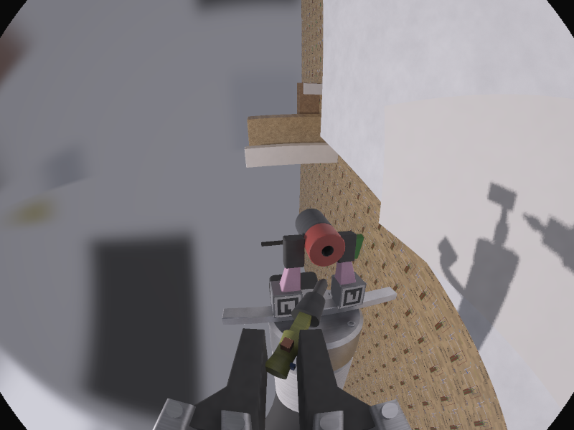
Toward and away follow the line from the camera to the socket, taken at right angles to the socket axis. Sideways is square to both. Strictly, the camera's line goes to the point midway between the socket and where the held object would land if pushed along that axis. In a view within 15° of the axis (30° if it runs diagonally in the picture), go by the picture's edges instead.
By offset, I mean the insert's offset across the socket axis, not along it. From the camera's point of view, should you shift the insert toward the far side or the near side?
The near side

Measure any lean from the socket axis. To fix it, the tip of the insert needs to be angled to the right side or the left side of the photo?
It needs to be angled to the left side.

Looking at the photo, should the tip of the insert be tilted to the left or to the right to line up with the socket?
To the left.

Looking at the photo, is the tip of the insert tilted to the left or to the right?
To the right.

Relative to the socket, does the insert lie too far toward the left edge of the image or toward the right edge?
It lies too far toward the left edge.

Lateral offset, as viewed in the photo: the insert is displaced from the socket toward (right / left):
Left

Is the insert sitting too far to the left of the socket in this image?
Yes
